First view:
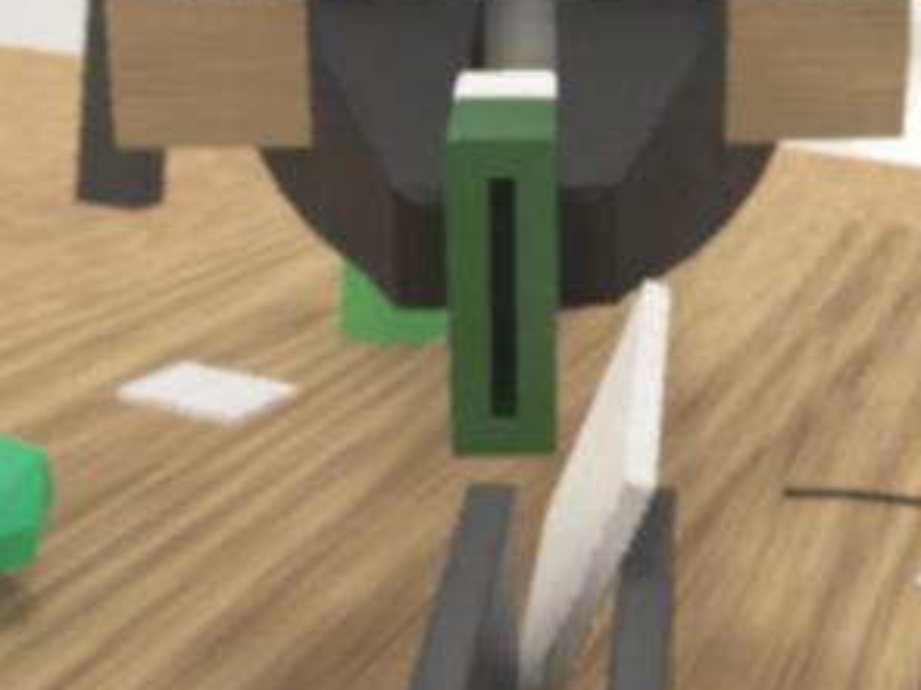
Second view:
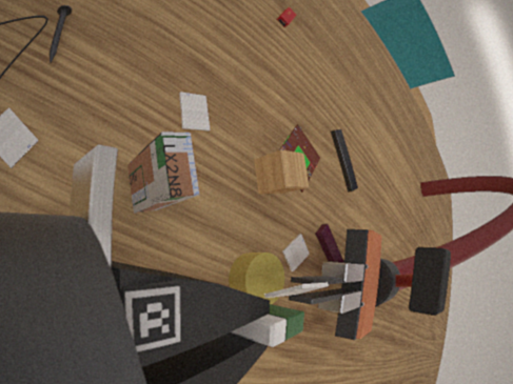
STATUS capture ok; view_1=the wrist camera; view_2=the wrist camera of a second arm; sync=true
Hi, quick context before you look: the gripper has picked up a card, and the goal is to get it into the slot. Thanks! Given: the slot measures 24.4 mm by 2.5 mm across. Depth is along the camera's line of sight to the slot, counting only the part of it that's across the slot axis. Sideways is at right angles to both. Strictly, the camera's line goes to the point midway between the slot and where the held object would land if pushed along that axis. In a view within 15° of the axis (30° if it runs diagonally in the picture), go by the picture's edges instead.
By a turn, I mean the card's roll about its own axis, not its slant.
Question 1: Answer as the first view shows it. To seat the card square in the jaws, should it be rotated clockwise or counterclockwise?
Counterclockwise
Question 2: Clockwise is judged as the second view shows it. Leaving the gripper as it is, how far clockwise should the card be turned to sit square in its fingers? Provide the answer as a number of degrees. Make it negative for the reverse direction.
21
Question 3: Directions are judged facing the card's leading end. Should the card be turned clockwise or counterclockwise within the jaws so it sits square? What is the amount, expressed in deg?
21 degrees clockwise
